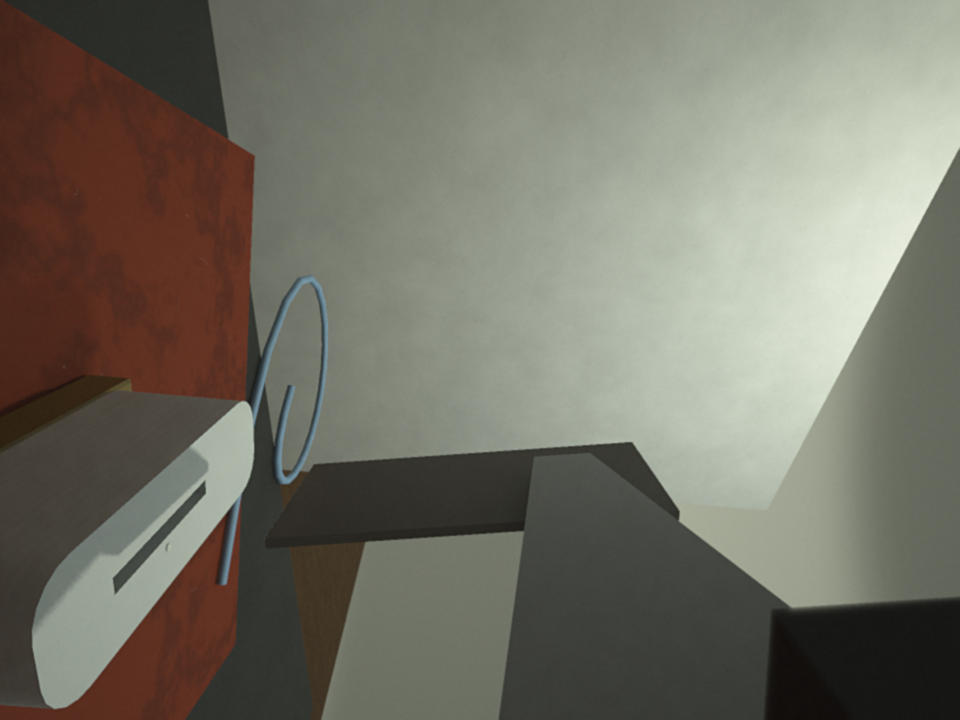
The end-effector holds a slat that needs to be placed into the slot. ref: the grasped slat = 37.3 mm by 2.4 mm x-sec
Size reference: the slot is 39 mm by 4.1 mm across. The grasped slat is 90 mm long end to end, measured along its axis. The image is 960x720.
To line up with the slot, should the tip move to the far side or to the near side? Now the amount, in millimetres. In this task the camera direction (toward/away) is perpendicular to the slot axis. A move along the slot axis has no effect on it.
Near side, 3.8 mm
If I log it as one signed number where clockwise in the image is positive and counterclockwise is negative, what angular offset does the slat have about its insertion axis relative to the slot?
3°
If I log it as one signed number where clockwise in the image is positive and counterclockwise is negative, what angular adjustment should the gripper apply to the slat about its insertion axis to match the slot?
-3°
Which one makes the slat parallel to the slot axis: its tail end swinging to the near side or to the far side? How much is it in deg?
Far side, 5°
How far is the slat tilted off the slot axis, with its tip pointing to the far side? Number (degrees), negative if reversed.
5
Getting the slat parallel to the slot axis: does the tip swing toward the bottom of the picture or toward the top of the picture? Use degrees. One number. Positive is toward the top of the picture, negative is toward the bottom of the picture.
8
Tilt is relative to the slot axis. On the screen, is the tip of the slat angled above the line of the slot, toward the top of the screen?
No
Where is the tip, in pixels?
[292, 500]
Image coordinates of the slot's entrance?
[166, 529]
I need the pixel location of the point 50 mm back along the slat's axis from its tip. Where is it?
[492, 487]
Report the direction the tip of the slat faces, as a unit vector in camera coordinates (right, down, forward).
[-1.00, 0.07, 0.01]
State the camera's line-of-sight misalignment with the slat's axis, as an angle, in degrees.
70°
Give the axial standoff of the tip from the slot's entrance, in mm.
27.1 mm
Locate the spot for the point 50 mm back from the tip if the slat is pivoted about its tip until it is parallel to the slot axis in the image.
[492, 517]
